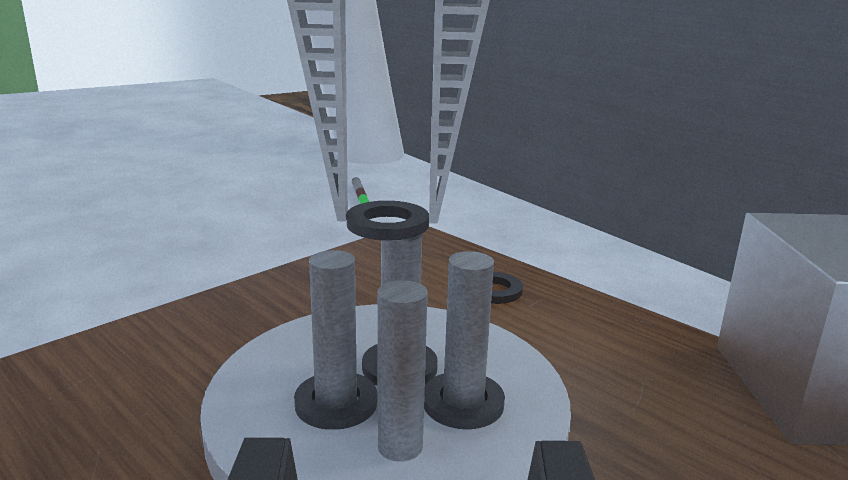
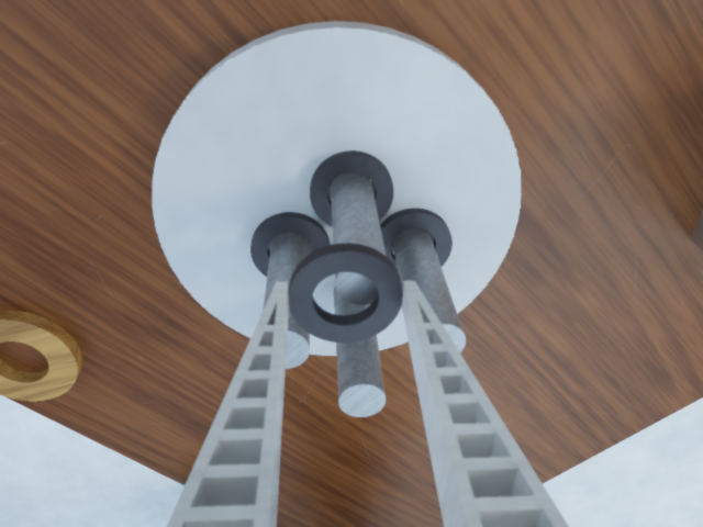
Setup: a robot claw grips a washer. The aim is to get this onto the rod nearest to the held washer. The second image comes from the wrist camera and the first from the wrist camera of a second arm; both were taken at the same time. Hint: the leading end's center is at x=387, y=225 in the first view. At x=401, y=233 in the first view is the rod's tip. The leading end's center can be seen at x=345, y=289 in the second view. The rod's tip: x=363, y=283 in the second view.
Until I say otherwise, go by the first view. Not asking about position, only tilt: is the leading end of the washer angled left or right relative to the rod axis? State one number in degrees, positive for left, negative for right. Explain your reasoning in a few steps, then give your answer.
Leading end at x=387, y=225
10 mm back along its center line: x=387, y=200
If it were straight, that would be at x=387, y=200
The difference has a component of 0.0 px right
At about 2.62 px/mm, that's 0.0 / 2.62 = 0.0 mm
Its back end leans asin(0.0 / 10) = 0° that way
Final answer: 0

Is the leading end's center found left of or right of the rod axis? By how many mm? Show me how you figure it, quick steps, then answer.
Leading end at x=387, y=225, rod at x=401, y=233
Gap along the axis ≈ 3.4 mm
Pushed straight on, it lands at x=387, y=233
Its miss has a component of 14.0 px left
Scale that way ≈ 2.57 px/mm
Offset = 14.0 / 2.57 = 5.4 mm
Final answer: Left, 5.4 mm

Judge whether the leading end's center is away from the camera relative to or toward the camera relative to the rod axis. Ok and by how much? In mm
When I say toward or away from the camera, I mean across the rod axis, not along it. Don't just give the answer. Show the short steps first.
The first view: leading end at x=387, y=225, rod at x=401, y=233
The second view: leading end at x=345, y=289, rod at x=363, y=283
Let g be the gap along the axis, d the offset away from the first view's camera, and s the offset to the right in the first view
s ≈ -5.4 mm
In the first view it looks 3.3 mm out along the axis: 0.93 g + 0.37 d = 3.3
In the second view it looks 1.2 mm out along the axis: 0.59 g - 0.8 d + 0.09 s = 1.2
Solving: g = 3.4 mm, d = 0.4 mm
Final answer: Away, 0.4 mm
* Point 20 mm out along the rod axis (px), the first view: x=402, y=184
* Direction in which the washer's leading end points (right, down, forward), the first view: [-0.03, 0.92, 0.38]
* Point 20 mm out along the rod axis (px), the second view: x=369, y=328
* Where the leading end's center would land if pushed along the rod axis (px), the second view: x=344, y=282
